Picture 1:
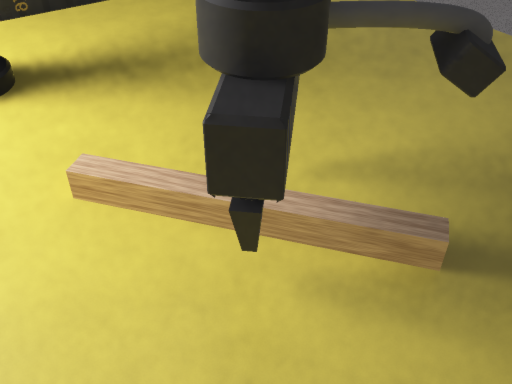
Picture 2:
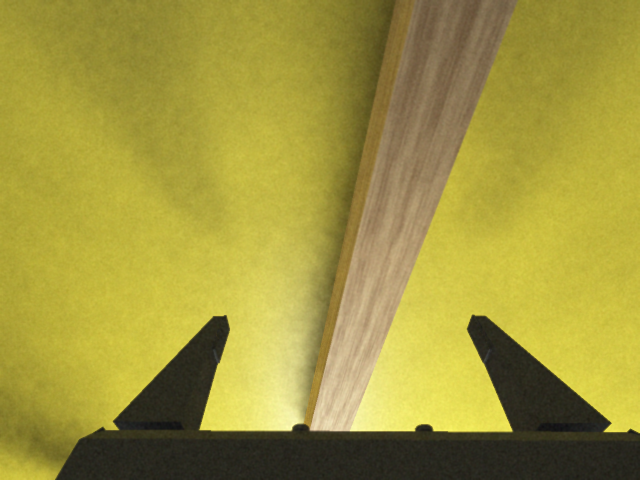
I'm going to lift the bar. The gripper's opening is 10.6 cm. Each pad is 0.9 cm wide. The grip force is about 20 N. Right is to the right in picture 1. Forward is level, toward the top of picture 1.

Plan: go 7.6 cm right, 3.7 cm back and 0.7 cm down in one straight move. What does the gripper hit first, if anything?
Nothing
